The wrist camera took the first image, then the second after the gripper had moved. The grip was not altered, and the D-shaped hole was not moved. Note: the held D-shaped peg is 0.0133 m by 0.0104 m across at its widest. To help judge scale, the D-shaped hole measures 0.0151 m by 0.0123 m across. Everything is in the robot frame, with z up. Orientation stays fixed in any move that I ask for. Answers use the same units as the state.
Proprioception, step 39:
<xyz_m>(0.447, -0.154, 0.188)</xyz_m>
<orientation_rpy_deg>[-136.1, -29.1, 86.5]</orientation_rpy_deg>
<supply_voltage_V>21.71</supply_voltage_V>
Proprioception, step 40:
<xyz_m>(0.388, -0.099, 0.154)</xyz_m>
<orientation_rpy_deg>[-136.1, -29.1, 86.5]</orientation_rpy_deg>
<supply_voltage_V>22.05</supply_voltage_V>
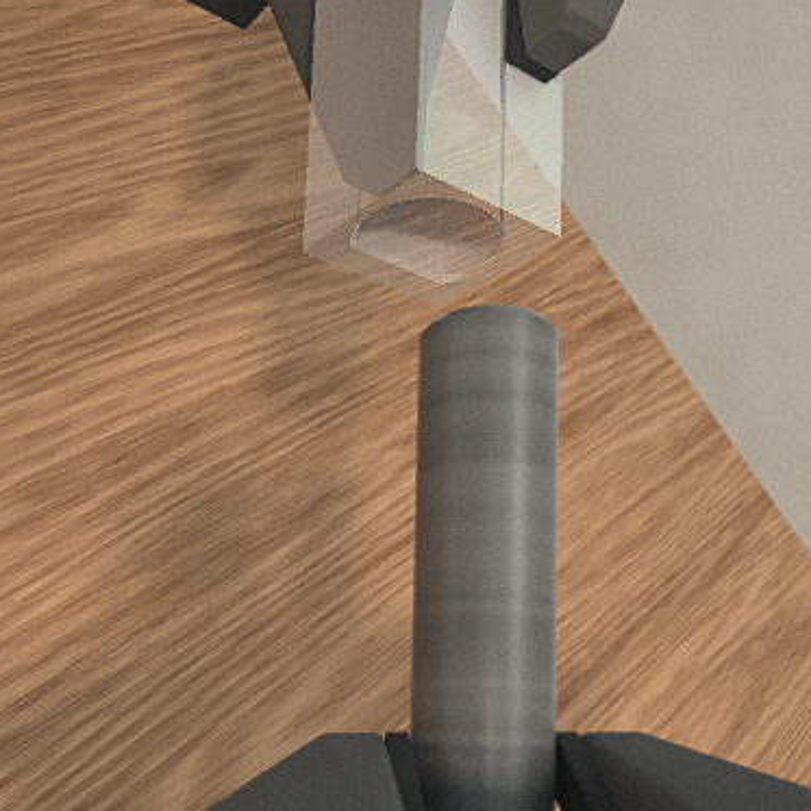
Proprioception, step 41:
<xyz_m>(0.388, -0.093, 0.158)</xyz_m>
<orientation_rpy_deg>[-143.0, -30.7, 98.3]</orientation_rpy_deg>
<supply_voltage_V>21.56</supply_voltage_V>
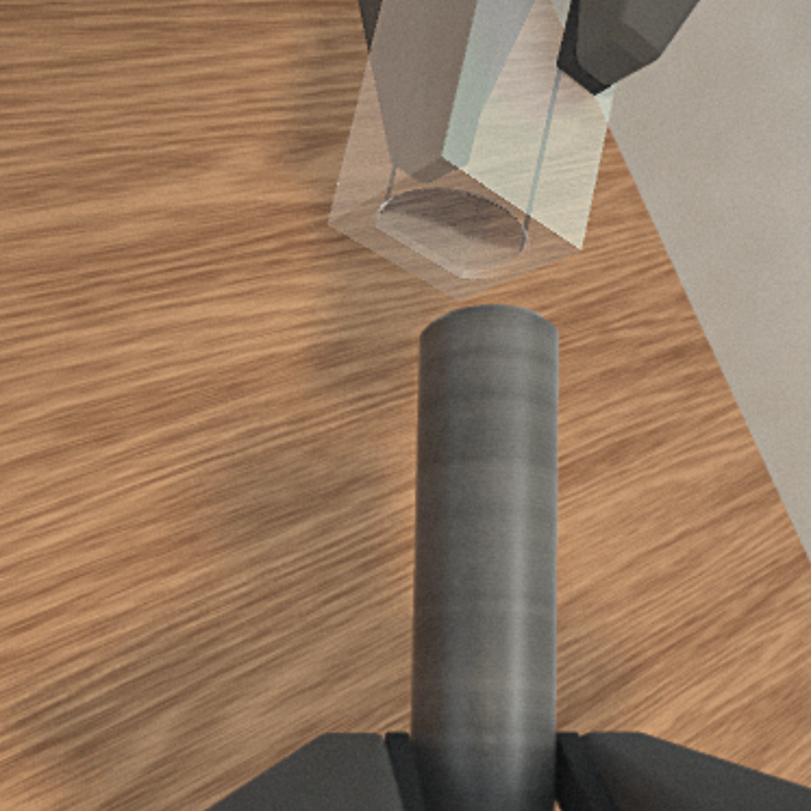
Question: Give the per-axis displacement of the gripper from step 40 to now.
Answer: (0.000, 0.006, 0.004)
